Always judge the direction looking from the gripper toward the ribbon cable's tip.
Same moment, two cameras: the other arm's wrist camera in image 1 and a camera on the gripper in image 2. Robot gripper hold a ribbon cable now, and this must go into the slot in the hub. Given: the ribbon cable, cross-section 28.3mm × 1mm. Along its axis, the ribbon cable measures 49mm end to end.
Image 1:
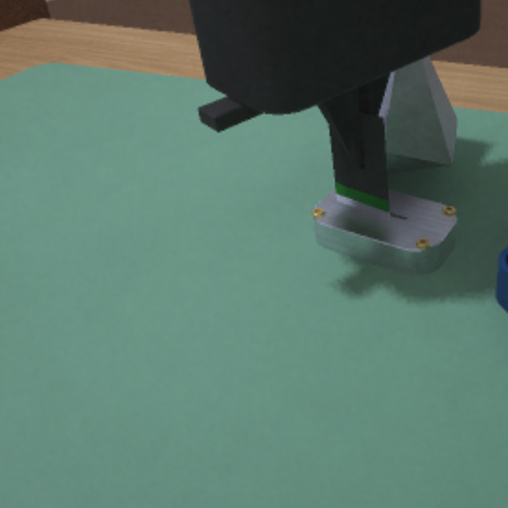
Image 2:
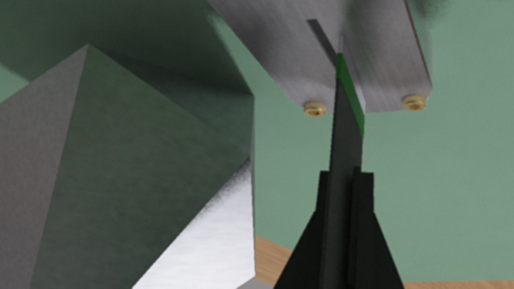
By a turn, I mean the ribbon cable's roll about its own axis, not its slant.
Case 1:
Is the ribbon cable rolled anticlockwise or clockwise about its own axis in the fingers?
anticlockwise
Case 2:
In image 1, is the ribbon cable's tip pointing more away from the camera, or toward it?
away
